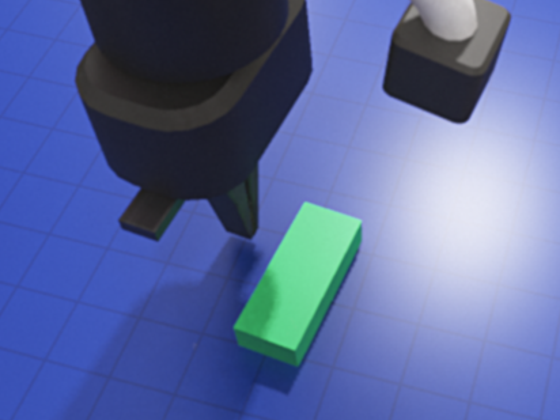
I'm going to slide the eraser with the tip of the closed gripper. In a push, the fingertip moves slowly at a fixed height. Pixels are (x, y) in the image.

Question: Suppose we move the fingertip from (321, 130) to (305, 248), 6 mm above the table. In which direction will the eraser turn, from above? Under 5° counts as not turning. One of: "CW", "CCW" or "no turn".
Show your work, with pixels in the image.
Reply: In the image, it goes mostly down.
The center of mass is at (301, 281).
The push's line passes through the center of mass.
Pushing down, through the center of mass, slides it with almost no turn.
Answer: no turn
